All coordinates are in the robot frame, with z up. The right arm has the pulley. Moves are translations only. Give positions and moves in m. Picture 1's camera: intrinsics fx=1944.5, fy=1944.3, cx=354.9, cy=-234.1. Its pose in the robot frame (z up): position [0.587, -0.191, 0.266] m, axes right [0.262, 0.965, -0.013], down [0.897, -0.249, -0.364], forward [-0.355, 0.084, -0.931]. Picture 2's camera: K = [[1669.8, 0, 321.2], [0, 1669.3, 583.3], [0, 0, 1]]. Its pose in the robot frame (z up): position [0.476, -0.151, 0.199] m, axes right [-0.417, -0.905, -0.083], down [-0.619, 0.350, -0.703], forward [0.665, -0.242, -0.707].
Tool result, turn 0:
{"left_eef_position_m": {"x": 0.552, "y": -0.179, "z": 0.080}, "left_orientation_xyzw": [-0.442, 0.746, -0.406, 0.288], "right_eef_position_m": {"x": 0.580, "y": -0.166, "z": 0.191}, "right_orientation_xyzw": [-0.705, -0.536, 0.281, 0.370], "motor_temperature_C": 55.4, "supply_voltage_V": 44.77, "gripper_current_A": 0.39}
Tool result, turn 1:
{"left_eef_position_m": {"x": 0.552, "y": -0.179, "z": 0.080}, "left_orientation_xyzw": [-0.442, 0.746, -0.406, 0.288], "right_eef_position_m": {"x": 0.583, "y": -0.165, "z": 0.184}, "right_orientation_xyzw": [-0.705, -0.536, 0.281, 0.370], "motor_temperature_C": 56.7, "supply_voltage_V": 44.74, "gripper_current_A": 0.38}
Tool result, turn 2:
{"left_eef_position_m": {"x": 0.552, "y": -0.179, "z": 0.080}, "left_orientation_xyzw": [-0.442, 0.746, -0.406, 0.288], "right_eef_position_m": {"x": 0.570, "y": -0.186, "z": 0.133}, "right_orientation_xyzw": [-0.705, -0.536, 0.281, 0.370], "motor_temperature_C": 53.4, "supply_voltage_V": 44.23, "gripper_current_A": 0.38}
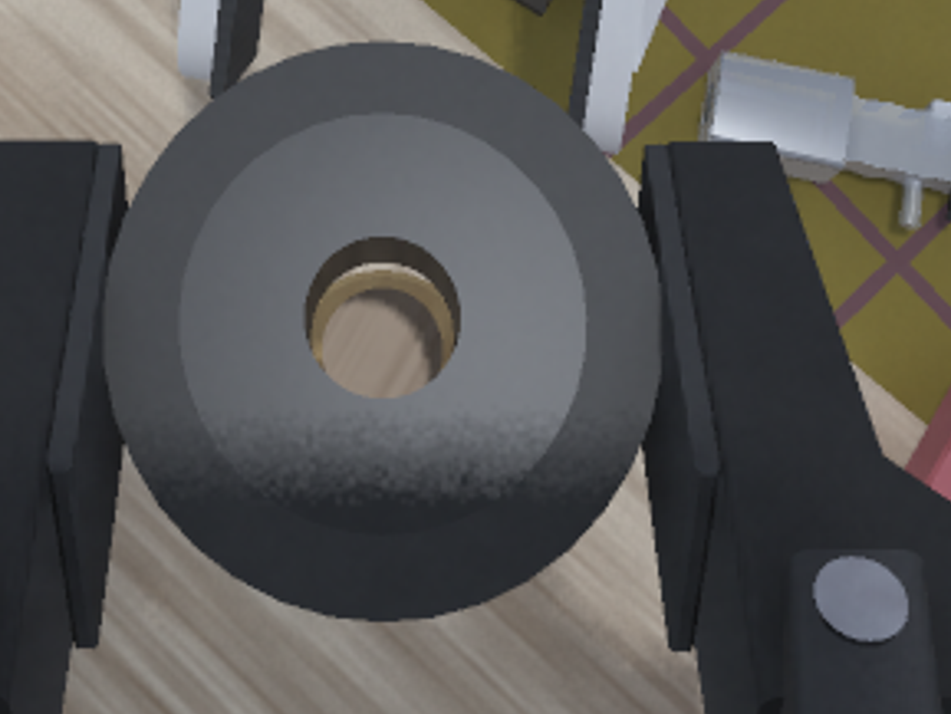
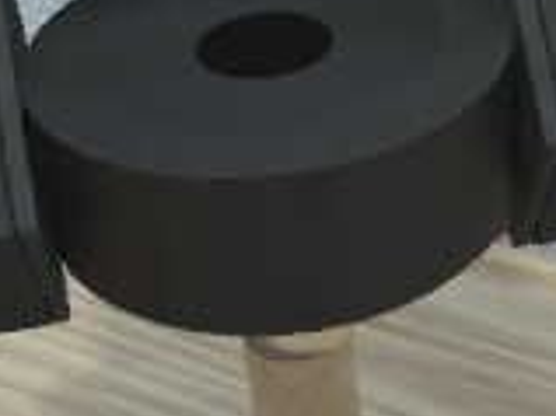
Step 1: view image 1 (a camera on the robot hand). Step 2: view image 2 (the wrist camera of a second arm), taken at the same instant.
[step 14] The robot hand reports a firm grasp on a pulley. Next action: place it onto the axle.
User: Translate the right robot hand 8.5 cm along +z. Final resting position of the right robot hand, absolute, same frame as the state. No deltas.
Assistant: {"x": 0.570, "y": -0.186, "z": 0.218}

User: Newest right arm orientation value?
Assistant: [-0.705, -0.536, 0.281, 0.370]

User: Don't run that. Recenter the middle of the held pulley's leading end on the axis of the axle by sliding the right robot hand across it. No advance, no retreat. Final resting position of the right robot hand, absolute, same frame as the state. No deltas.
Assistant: {"x": 0.570, "y": -0.186, "z": 0.133}
